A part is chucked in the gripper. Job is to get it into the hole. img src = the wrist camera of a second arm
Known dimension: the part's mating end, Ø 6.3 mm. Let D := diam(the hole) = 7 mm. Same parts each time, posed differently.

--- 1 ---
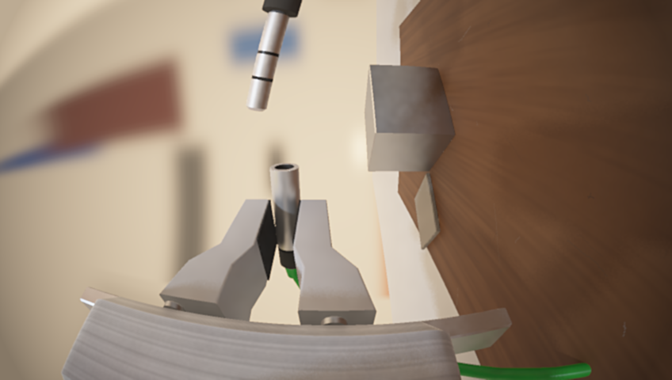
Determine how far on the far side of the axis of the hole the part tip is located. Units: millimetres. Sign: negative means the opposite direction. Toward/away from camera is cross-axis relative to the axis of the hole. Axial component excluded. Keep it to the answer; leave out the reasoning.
-7.8
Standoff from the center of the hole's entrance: 20.7 mm

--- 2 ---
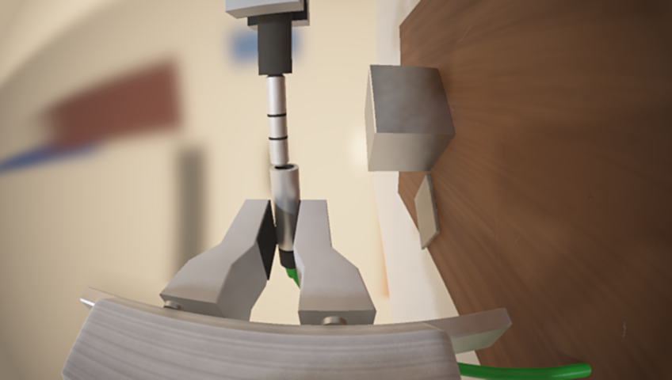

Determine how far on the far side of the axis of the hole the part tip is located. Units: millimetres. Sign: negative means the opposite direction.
-0.8
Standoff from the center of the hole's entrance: 1.4 mm

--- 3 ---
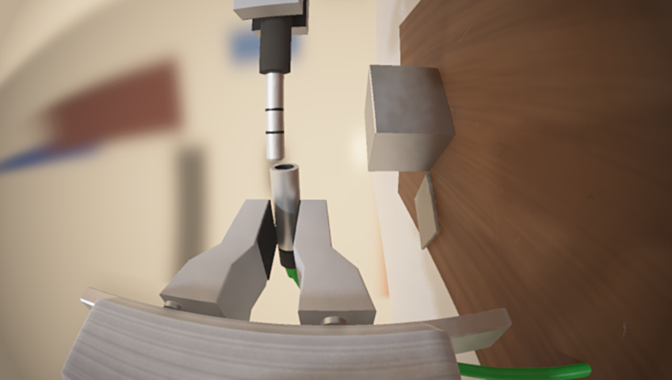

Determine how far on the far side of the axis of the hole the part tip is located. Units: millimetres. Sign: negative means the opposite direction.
-0.4
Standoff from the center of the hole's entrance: 2.7 mm

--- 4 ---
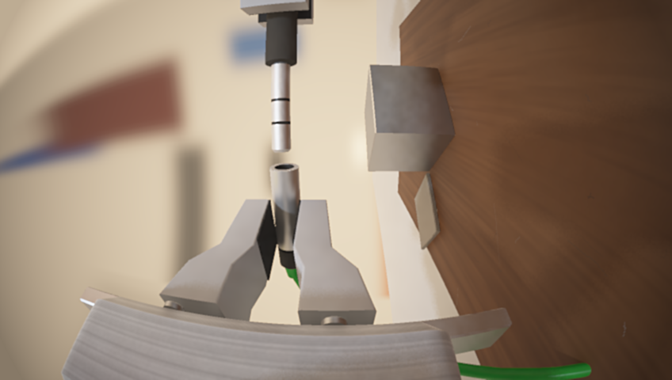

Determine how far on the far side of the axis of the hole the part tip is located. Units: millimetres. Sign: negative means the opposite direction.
-2.5
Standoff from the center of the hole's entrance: 5.9 mm

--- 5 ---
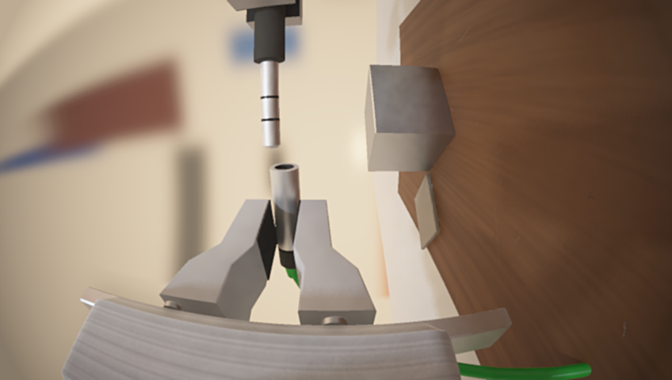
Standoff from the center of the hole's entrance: 6.9 mm

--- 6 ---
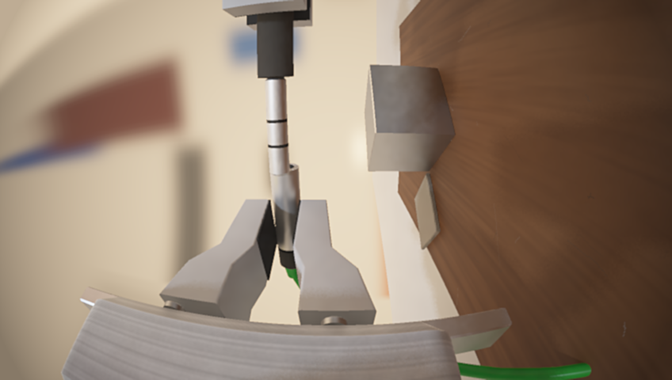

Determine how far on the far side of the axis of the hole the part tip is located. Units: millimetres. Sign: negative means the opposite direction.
-8.0
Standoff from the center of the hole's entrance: 0.2 mm

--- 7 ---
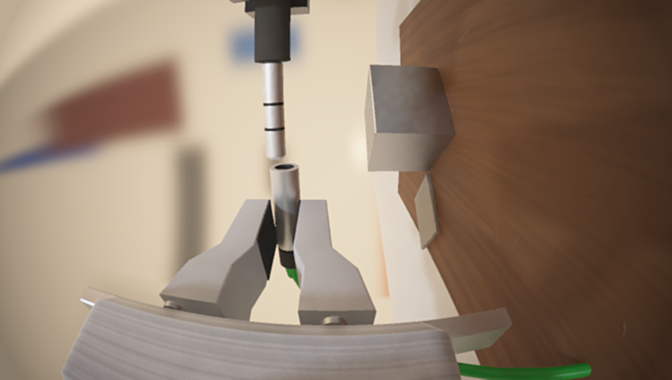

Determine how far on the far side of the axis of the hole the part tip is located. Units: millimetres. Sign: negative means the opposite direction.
-6.6
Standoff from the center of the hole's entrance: 5.1 mm

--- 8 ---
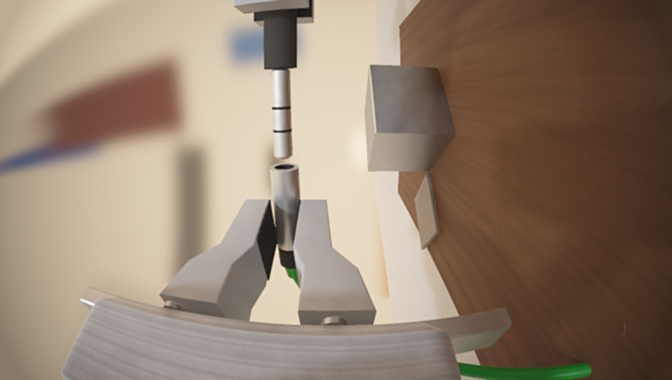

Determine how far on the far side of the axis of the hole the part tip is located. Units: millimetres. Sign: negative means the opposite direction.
0.0
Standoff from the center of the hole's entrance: 3.4 mm
